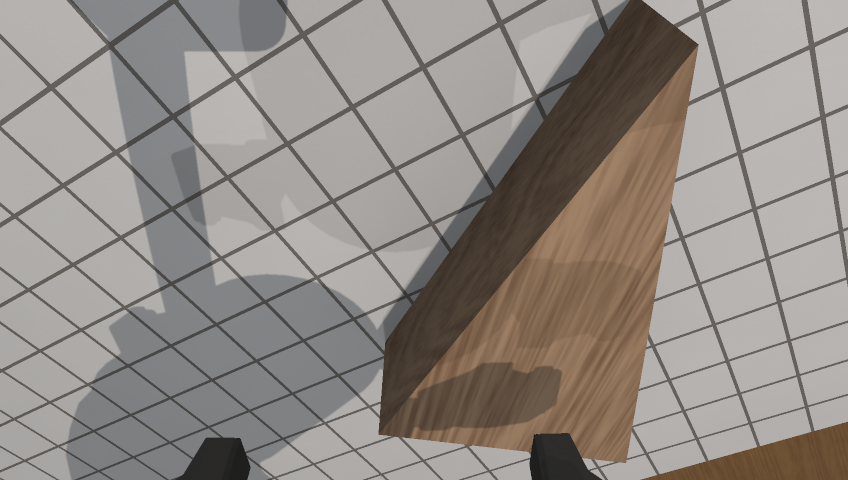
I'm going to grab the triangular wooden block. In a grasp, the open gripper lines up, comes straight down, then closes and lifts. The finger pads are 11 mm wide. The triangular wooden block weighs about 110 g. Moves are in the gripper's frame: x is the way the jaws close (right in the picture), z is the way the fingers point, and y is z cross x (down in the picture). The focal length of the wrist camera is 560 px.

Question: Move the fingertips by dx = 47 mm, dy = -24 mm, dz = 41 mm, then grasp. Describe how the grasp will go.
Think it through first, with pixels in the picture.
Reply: Open fingertips: (453, 251) and (703, 247)
Their height above the table: 24 mm
Way in: clear.
The fingers overlap it by 14 mm from their tips.
Width at the pads: 39 mm
Once gripped, the pads press on it about 15° from head-on.
Weight: about 110 g
Center of mass: (537, 309), 25 mm horizontally from the middle of where it's gripped
The pads can hold that.
Answer: It's held firmly, and lifts cleanly.
